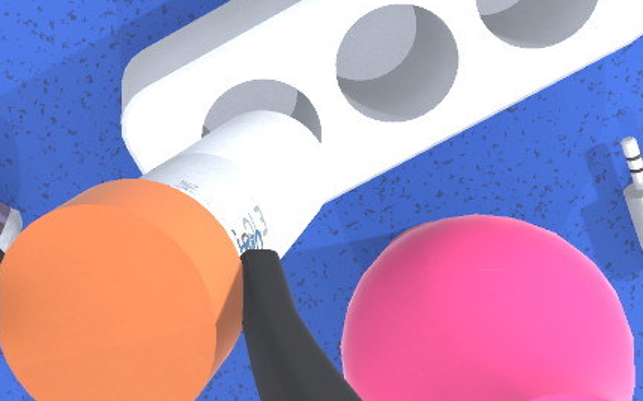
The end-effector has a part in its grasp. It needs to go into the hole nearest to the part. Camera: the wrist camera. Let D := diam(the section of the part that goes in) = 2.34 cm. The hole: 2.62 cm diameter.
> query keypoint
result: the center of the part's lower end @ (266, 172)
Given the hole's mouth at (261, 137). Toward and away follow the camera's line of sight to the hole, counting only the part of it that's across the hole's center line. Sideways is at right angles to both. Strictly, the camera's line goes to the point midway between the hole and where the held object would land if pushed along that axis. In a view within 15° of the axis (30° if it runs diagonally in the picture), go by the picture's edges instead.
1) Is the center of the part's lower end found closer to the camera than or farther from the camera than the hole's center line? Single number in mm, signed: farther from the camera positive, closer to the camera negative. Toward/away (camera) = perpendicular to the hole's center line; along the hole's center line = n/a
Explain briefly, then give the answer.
Tip at (266, 172), hole at (261, 137)
Gap along the axis ≈ 39.1 mm
Pushed straight in, it lands at (245, 113)
Its miss has a component of 27.7 px closer to the camera
Scale that way ≈ 4.39 px/mm
Offset = 27.7 / 4.39 = 6.3 mm
So: -6.3
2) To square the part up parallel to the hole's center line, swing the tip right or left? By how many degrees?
left, 17°
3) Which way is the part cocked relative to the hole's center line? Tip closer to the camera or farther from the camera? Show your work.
Tip at (266, 172)
50 mm back along its center line: (184, 246)
If it were straight, that would be at (308, 288)
The difference has a component of 70.9 px closer to the camera
At about 6.51 px/mm, that's 70.9 / 6.51 = 10.9 mm
Its rear end leans asin(10.9 / 50) = 13° that way, so its tip points farther from the camera
So: farther
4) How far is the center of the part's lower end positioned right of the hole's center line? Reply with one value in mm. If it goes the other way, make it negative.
-1.5
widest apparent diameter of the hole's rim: 121 px
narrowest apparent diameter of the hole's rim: 113 px
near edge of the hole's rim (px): (241, 82)
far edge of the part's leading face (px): (282, 226)
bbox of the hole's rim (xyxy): [201, 79, 321, 193]
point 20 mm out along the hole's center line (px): (272, 166)
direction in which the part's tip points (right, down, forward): [0.36, -0.16, 0.92]
